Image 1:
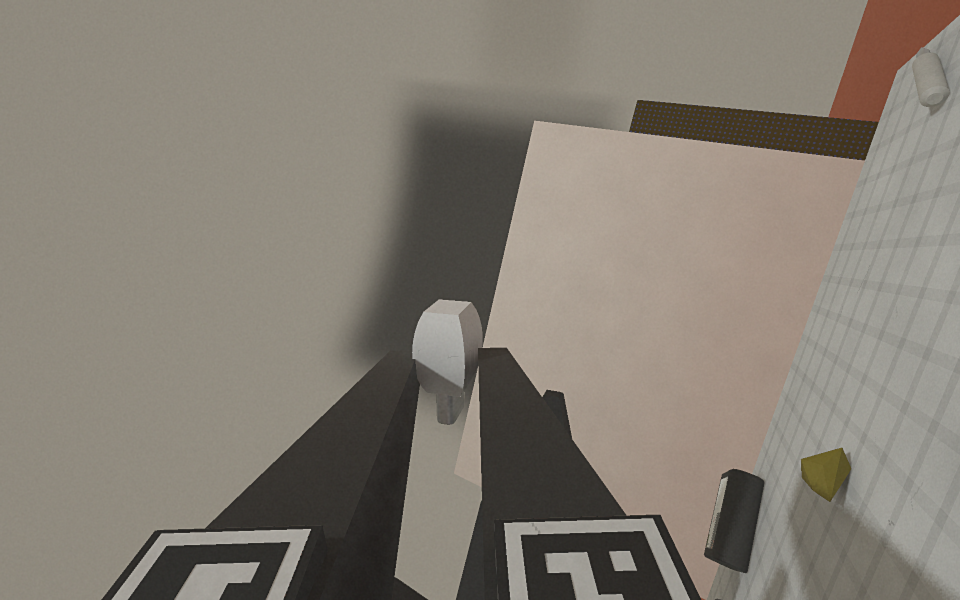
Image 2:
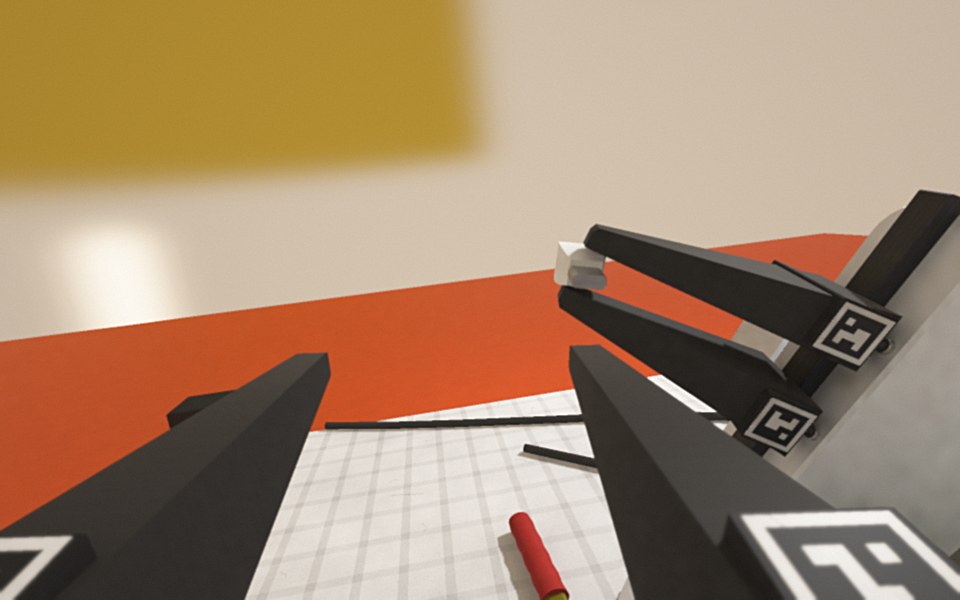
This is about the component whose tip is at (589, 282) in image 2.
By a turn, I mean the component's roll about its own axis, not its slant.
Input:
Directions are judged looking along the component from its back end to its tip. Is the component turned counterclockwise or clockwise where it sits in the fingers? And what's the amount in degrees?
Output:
Clockwise, 17 degrees
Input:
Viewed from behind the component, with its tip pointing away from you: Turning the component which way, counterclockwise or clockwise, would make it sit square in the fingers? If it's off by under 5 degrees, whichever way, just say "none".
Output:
Counterclockwise
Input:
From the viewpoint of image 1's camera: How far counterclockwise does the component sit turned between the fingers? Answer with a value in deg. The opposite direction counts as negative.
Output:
-17
